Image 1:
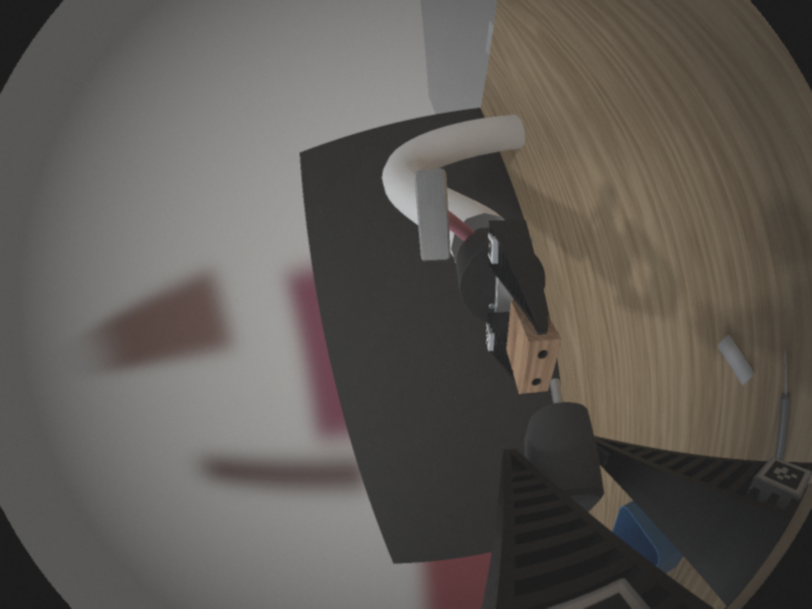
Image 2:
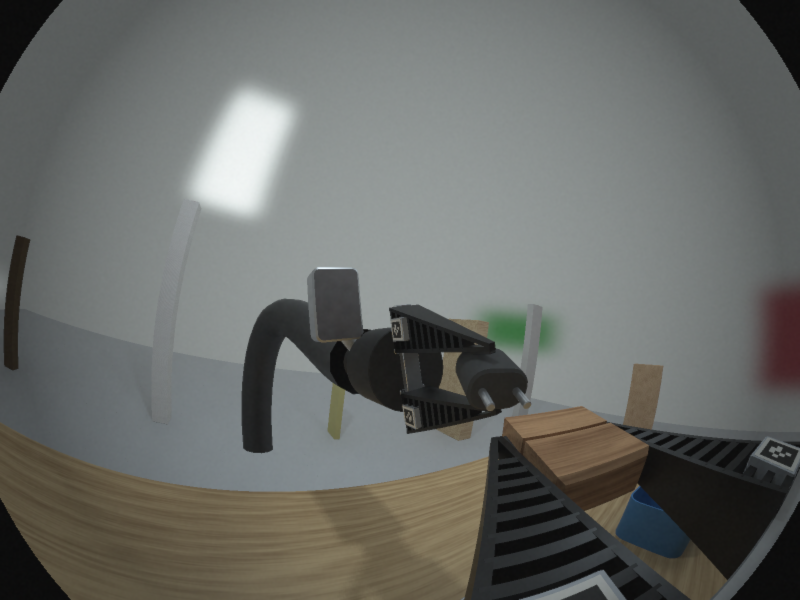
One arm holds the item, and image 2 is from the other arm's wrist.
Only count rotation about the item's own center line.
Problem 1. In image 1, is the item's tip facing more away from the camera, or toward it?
Away

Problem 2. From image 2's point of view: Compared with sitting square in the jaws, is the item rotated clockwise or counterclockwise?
Clockwise

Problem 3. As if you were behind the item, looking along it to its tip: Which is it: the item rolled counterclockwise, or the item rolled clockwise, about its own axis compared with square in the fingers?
Counterclockwise
